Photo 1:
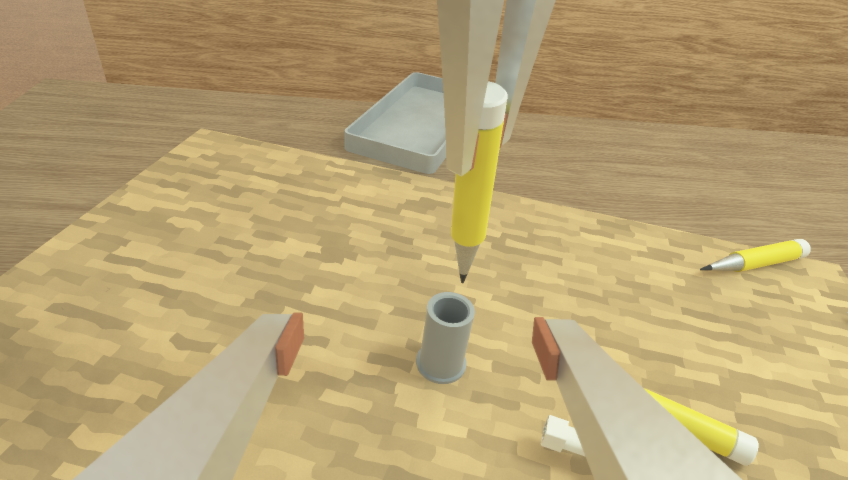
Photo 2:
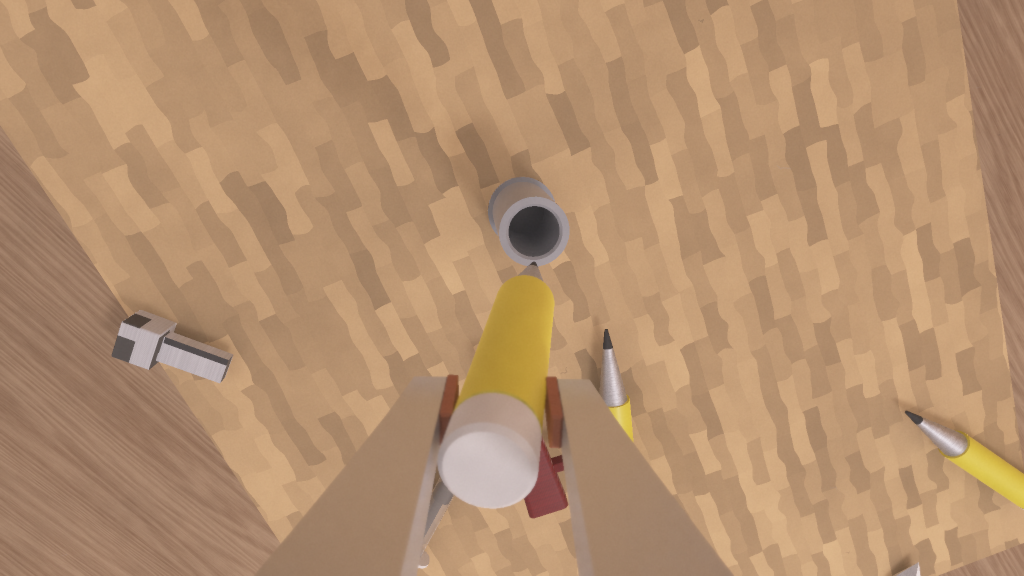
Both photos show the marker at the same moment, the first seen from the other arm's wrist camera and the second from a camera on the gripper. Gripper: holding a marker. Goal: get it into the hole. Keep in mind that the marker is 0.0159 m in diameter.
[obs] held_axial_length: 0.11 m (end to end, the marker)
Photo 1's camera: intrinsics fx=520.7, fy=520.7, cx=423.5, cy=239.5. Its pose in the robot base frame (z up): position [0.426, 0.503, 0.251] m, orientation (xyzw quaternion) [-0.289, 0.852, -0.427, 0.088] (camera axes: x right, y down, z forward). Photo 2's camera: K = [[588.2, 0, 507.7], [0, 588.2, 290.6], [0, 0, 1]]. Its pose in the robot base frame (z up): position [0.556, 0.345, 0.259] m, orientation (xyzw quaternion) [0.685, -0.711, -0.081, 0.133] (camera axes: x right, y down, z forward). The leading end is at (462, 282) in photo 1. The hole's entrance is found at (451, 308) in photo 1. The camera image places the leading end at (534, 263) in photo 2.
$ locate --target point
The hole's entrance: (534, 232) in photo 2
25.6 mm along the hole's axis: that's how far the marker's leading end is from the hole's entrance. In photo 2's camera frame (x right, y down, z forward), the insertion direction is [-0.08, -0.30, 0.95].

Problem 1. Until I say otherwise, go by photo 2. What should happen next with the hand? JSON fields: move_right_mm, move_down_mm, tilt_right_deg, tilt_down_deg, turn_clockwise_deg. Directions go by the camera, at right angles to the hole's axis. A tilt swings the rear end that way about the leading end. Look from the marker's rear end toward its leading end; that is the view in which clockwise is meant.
{"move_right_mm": 3.2, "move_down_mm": -5.2, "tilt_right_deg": 11, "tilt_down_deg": -2, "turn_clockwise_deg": 0}
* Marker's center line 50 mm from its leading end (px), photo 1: (470, 212)
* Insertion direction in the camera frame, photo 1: [-0.10, 0.78, 0.62]
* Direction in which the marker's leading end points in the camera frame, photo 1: [-0.02, 0.66, 0.75]
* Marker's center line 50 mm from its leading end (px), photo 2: (520, 321)
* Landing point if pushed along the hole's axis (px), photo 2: (525, 246)
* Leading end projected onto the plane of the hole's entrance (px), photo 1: (455, 316)
